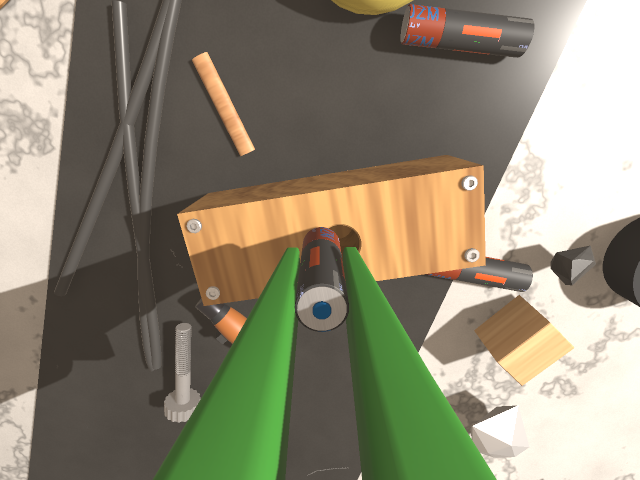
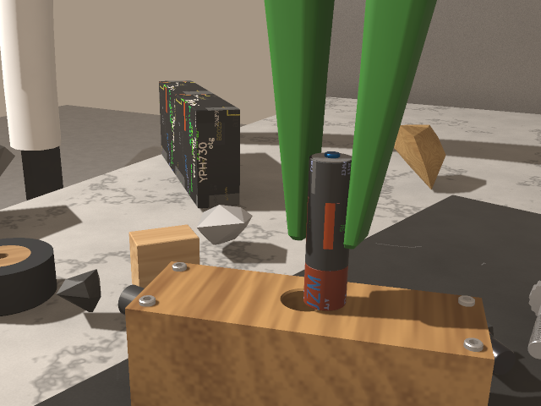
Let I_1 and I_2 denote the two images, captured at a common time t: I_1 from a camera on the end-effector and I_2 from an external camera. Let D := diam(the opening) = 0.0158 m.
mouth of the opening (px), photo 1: (339, 244)
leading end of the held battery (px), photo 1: (321, 244)
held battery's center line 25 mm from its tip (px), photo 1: (321, 270)
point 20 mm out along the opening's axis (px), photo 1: (342, 264)
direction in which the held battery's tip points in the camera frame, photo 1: [0.00, -0.33, 0.95]
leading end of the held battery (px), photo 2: (324, 301)
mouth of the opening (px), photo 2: (305, 299)
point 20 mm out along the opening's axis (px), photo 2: (307, 245)
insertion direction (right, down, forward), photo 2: [-0.02, 0.95, 0.31]
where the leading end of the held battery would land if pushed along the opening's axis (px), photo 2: (324, 304)
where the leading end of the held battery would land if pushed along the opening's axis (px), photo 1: (321, 243)
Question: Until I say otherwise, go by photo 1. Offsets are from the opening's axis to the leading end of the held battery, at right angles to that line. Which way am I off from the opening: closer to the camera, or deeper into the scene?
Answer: Closer to the camera.
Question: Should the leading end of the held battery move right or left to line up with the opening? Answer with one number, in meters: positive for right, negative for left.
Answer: 0.0071
